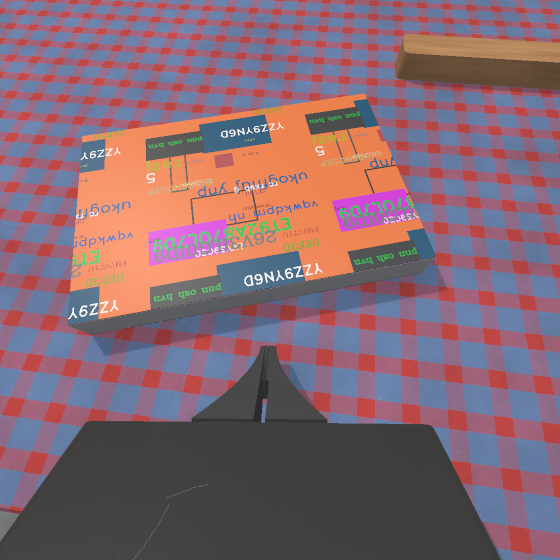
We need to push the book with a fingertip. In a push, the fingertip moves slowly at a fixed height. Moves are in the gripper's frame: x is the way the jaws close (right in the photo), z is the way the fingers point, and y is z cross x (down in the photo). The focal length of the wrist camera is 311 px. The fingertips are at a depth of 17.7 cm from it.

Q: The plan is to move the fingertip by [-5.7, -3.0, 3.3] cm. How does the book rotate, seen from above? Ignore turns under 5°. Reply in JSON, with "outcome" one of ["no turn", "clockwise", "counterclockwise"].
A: {"outcome": "clockwise"}
